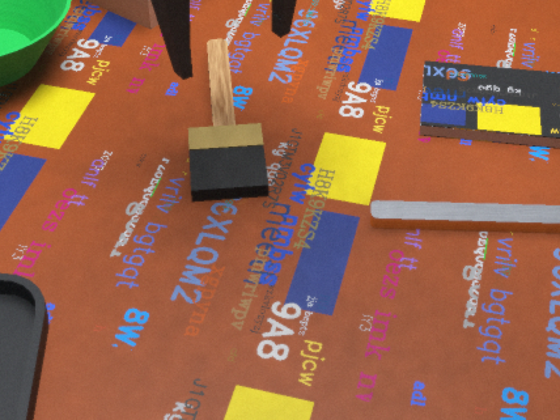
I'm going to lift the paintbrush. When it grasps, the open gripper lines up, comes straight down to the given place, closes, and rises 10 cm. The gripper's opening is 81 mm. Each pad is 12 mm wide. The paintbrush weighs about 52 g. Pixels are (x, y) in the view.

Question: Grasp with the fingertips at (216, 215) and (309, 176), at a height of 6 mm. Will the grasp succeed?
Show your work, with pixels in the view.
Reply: Way in: clear.
The fingers overlap it by 6 mm from their tips.
They meet a corner or a slope.
That's too steep for friction to hold.
Answer: No.
